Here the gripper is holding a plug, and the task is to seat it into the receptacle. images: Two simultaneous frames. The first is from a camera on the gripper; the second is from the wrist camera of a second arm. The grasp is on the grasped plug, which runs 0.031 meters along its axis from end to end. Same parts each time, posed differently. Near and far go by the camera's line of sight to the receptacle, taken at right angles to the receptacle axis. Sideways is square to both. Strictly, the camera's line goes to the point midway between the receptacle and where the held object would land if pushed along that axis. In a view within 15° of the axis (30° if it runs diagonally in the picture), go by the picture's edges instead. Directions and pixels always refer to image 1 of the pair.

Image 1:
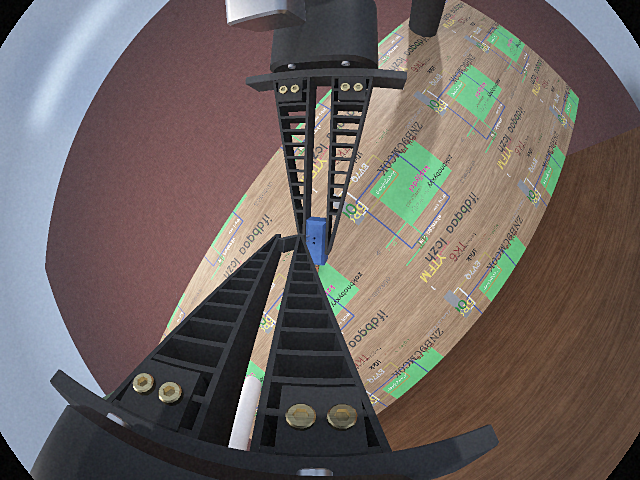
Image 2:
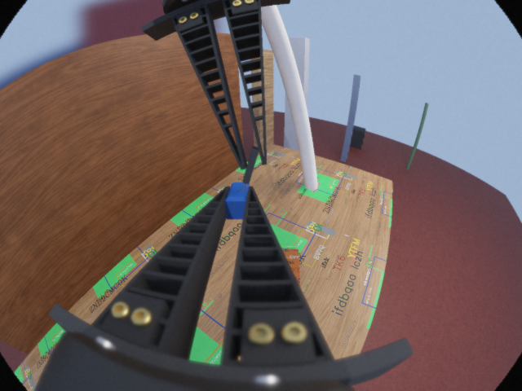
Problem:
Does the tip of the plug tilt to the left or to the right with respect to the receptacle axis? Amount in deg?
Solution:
right, 16.3 degrees

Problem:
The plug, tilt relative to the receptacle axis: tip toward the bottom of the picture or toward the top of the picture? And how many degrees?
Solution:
down, 6.6 degrees

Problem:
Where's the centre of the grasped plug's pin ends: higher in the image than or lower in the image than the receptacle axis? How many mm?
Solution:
higher, 2 mm

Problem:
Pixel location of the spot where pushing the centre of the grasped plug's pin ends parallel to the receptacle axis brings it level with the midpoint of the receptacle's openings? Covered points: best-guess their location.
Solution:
(309, 238)

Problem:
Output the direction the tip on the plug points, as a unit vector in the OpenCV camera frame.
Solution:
[0.48, -0.14, 0.87]

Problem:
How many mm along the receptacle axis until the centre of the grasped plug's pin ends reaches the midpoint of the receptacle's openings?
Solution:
1 mm

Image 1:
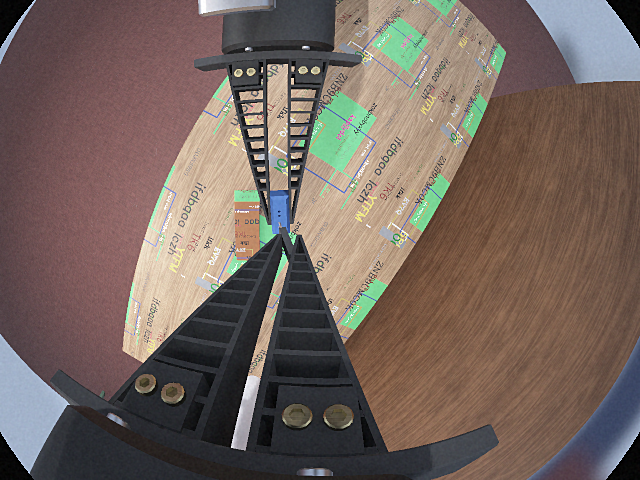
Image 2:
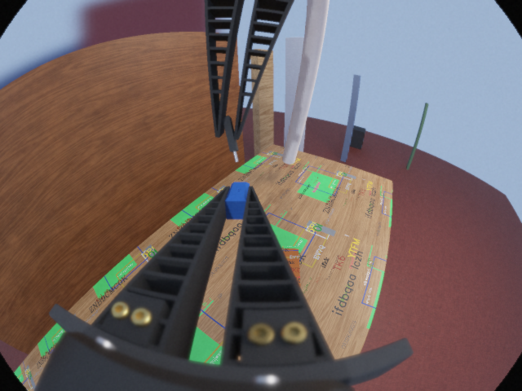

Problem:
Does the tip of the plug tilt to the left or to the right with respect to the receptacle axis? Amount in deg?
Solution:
left, 13.4 degrees

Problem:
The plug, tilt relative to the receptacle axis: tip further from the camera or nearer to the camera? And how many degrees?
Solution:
nearer, 13.1 degrees

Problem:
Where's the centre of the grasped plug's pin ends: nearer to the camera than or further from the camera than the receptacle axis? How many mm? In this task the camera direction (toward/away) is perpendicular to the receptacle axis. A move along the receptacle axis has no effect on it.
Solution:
nearer, 1 mm

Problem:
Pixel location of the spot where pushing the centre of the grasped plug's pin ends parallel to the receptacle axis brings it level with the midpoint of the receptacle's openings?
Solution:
(279, 212)

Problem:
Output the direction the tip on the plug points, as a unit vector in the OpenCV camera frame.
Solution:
[-0.36, -0.67, 0.65]

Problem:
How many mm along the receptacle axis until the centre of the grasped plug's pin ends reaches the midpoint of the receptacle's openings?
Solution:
21 mm

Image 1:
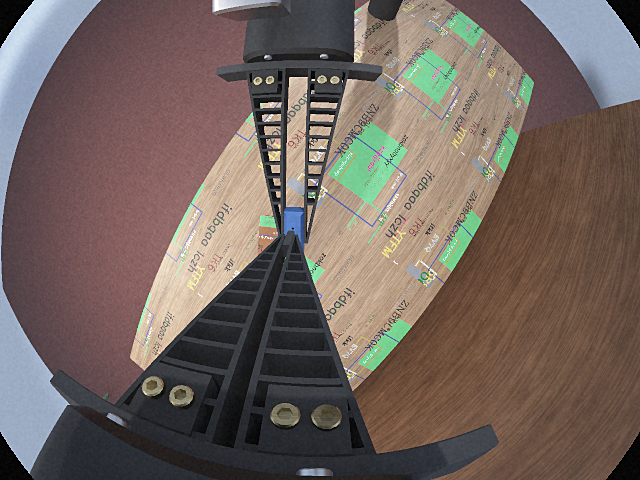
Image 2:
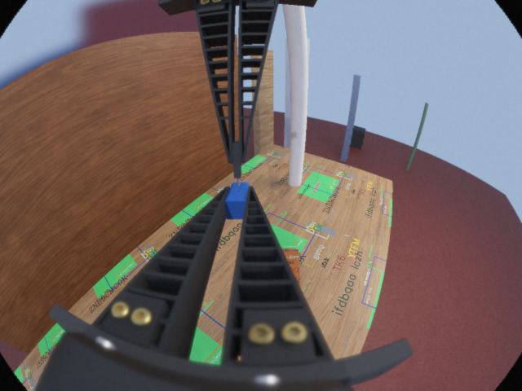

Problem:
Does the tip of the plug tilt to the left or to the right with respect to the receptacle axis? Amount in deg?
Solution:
0.0 degrees

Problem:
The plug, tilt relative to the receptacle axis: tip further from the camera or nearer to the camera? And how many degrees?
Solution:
0.0 degrees

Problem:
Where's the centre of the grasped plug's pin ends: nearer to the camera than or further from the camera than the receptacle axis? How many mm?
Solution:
0 mm

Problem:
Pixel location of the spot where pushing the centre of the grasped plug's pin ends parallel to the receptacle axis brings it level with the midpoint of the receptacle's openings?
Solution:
(292, 231)

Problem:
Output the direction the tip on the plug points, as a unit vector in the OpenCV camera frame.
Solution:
[-0.01, -0.37, 0.93]

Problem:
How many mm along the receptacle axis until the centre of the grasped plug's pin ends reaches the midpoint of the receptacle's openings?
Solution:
3 mm

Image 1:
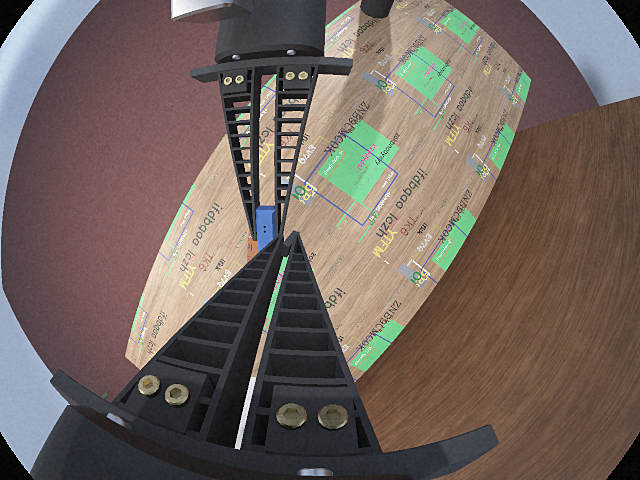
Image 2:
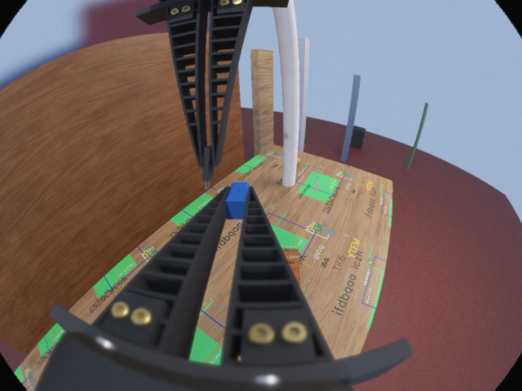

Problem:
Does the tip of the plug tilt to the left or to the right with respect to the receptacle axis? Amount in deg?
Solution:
right, 8.6 degrees

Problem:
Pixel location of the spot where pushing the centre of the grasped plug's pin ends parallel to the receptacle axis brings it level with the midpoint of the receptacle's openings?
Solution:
(297, 232)

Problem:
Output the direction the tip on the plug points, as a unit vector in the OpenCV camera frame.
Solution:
[0.16, -0.35, 0.92]

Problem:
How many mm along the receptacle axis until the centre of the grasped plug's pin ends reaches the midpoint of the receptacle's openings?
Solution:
0 mm
